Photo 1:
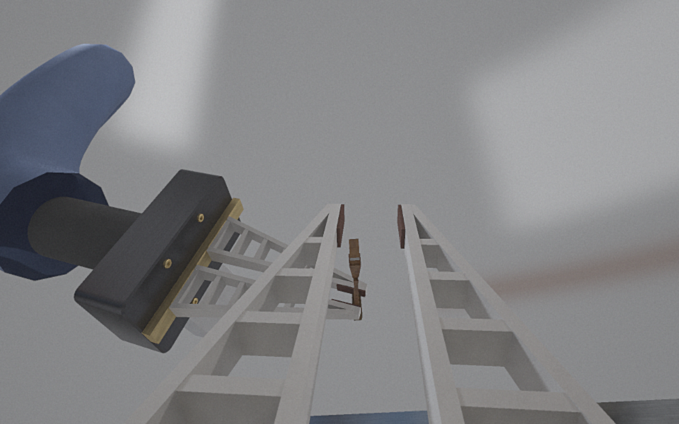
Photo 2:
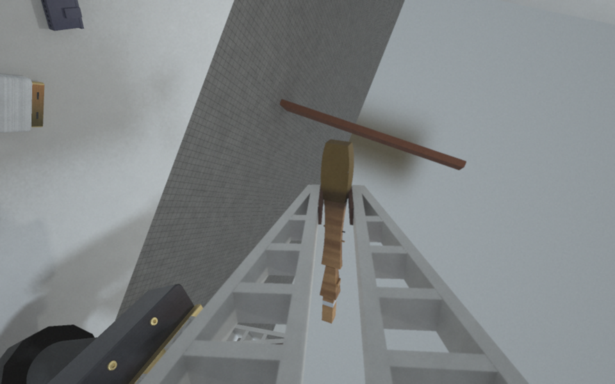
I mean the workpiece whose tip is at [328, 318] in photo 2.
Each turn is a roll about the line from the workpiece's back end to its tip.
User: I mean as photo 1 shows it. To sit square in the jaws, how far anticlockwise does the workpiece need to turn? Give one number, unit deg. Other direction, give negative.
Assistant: -19
